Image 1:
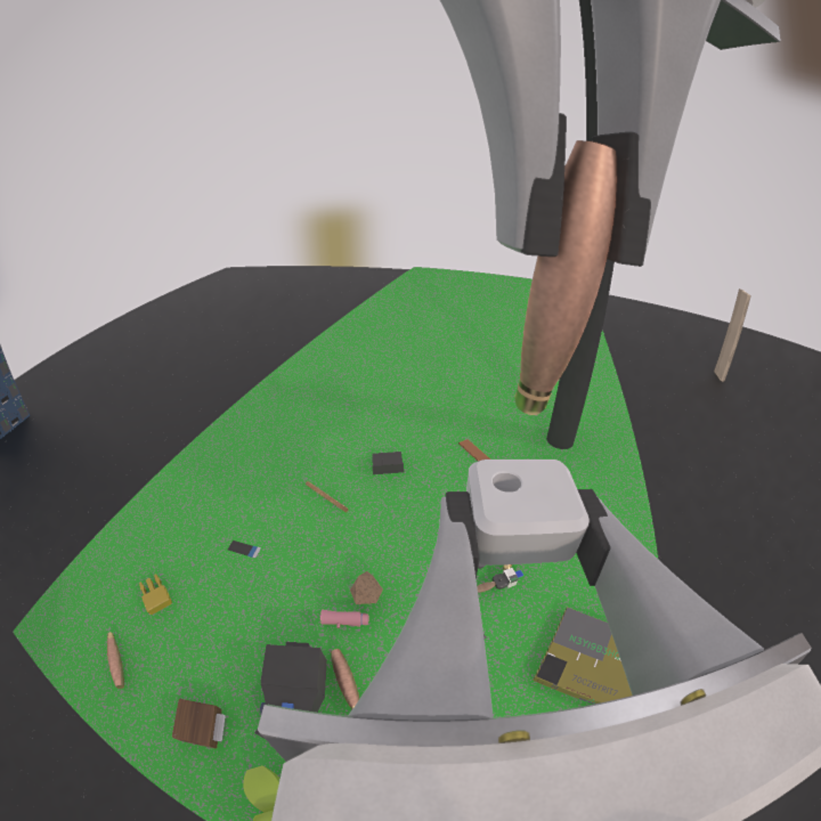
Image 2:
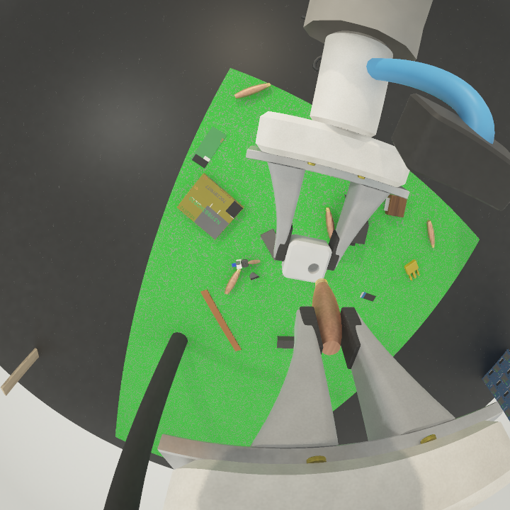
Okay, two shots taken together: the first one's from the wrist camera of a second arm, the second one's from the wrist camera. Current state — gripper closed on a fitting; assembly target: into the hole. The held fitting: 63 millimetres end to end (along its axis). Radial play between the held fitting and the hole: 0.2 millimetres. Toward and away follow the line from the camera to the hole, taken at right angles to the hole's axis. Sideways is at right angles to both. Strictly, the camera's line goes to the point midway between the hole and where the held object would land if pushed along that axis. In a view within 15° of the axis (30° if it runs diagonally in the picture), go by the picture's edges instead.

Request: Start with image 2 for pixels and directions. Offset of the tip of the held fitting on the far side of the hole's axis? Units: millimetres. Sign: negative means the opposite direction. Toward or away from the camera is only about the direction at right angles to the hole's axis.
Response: -4.1
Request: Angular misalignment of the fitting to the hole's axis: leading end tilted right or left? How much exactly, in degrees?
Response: 4 degrees right
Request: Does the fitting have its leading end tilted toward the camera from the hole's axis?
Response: no
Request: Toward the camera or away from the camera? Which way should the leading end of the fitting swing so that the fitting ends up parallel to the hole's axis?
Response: toward
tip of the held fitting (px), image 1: (528, 407)
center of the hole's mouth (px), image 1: (507, 481)
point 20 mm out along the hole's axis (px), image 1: (517, 425)
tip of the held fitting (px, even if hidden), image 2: (321, 282)
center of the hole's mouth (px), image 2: (313, 269)
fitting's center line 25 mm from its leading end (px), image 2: (324, 302)
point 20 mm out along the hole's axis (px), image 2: (318, 282)
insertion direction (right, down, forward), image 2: [0.06, -0.41, 0.91]
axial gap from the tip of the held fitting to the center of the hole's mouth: 28.5 mm
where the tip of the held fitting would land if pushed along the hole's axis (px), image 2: (314, 263)
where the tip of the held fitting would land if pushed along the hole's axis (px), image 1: (512, 491)
